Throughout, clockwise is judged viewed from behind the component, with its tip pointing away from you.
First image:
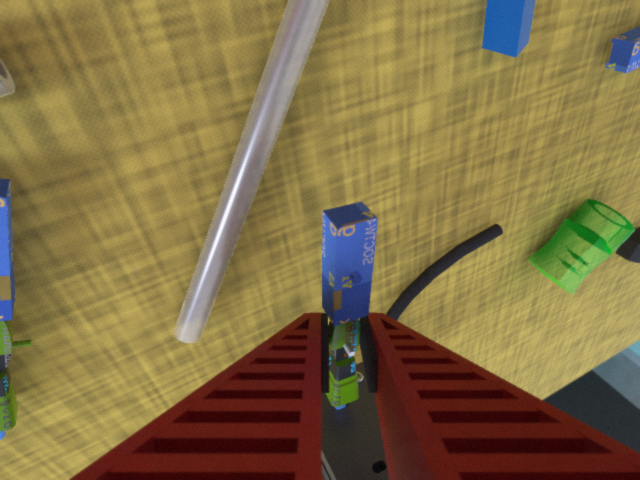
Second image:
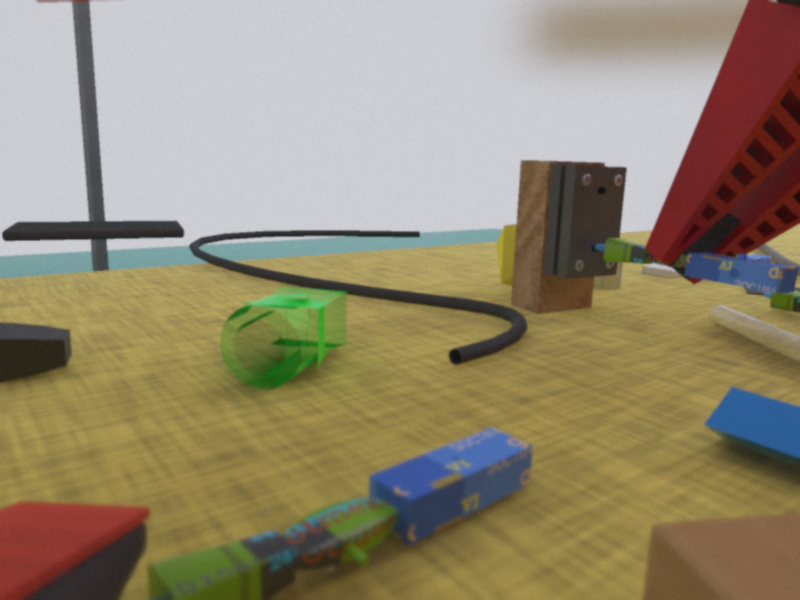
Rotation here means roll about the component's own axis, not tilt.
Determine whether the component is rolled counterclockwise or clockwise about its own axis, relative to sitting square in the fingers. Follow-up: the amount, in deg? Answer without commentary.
Counterclockwise, 23°
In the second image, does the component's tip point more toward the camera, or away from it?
Away
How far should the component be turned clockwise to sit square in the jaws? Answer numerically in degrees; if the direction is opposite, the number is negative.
23
